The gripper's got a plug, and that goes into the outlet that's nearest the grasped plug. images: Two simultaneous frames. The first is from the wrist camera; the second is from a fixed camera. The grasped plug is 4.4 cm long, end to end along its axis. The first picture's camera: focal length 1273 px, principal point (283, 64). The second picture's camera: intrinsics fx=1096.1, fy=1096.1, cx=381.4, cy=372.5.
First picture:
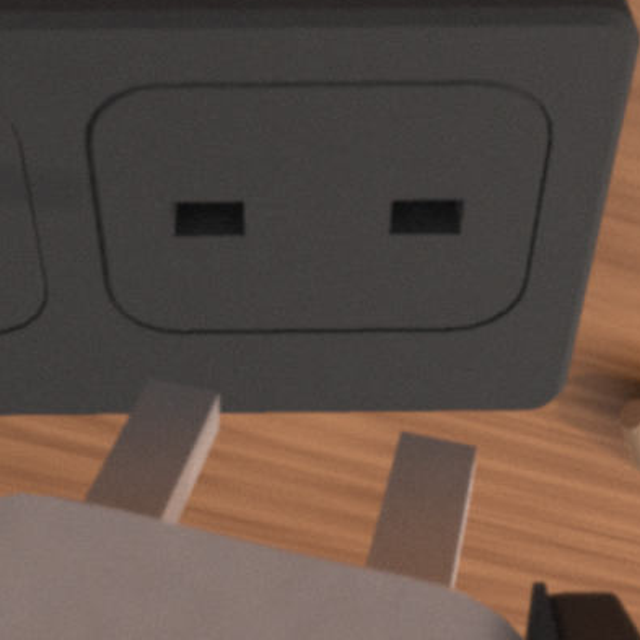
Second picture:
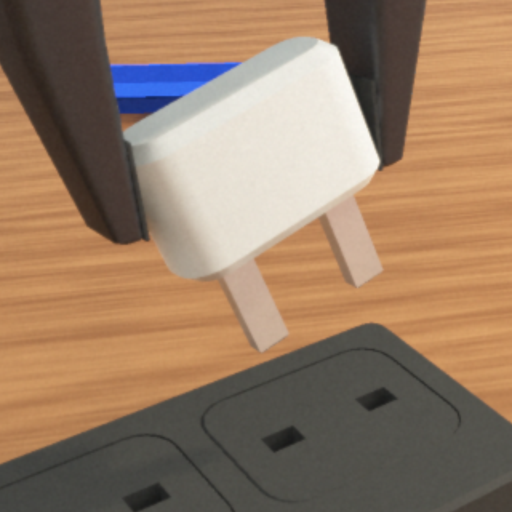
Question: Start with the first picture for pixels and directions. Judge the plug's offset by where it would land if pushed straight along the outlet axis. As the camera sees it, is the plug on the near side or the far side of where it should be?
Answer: the near side

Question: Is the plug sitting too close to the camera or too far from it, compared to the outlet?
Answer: Too close

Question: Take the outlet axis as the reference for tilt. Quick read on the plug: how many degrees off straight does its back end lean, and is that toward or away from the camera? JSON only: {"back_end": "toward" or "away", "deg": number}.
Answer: {"back_end": "toward", "deg": 13}

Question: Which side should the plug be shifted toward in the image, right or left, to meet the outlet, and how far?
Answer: Right, 1.4 mm

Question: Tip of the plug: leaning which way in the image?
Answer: Right

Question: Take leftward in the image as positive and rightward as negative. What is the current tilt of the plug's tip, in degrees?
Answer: -15°

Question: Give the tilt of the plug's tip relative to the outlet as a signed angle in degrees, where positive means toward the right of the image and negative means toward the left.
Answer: +15°
